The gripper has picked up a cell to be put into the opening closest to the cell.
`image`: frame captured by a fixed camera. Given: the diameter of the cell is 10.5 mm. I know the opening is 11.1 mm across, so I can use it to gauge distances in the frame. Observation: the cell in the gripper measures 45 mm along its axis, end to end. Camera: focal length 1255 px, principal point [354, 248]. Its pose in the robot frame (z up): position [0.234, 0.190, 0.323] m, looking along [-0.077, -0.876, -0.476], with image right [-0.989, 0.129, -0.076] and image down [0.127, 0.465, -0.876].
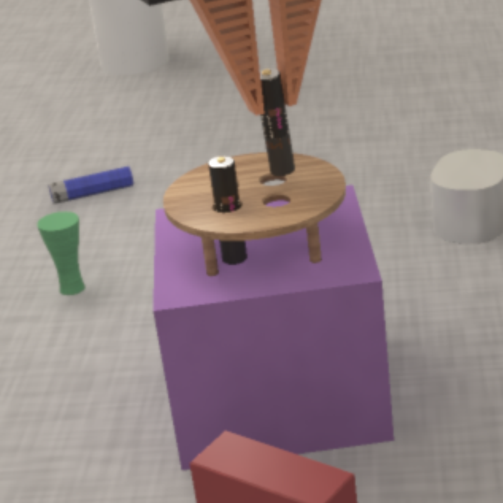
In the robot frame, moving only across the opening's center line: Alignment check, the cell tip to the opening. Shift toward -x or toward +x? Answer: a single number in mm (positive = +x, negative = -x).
+4
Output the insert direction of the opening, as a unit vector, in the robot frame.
[0.00, 0.00, -1.00]
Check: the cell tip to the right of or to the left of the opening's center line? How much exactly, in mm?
4 mm right
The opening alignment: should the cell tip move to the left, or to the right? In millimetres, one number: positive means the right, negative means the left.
-4
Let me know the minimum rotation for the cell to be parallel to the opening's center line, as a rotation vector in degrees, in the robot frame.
[5, -3, 0]
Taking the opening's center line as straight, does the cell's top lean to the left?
yes
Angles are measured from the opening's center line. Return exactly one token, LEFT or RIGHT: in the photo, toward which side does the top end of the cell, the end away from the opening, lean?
LEFT
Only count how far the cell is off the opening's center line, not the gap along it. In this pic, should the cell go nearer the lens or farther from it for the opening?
Farther
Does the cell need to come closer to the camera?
No.
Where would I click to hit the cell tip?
[282, 170]
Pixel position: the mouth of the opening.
[273, 178]
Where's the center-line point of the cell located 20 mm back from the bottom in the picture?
[275, 127]
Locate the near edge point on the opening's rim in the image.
[274, 184]
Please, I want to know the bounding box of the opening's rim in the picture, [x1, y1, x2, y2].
[260, 173, 286, 184]
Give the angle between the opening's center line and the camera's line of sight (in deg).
65
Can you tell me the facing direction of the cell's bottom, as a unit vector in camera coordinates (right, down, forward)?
[0.11, 0.83, 0.55]
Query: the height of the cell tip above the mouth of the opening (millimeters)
5
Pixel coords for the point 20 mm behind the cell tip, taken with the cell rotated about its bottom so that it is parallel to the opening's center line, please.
[277, 125]
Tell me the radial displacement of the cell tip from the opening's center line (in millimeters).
6
